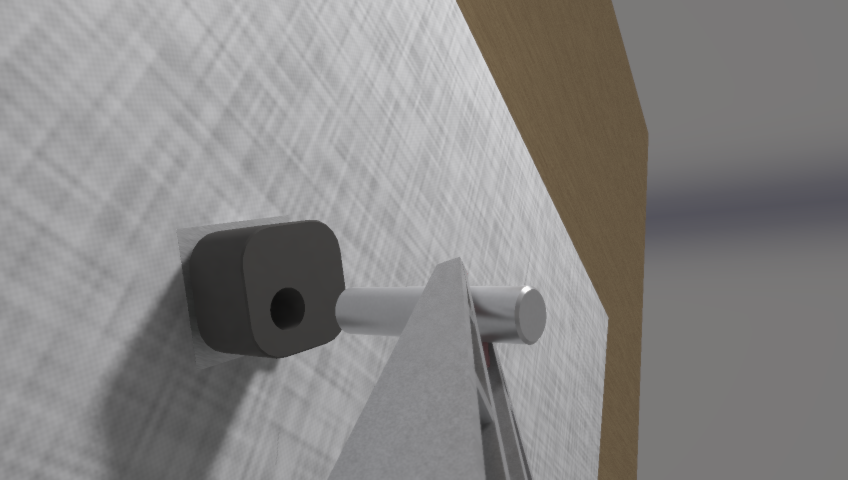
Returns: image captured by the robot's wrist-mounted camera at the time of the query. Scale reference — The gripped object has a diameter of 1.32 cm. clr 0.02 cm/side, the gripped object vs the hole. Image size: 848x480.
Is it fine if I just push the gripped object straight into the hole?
Yes. It's lined up and straight, so slide it straight in.
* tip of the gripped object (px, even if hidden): (351, 310)
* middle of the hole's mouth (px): (288, 308)
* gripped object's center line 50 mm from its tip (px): (498, 314)
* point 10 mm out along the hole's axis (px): (308, 309)
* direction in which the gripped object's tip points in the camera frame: [-0.76, 0.06, 0.65]
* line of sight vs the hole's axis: 37°
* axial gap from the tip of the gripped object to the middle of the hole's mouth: 29.0 mm
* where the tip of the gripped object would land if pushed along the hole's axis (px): (287, 308)
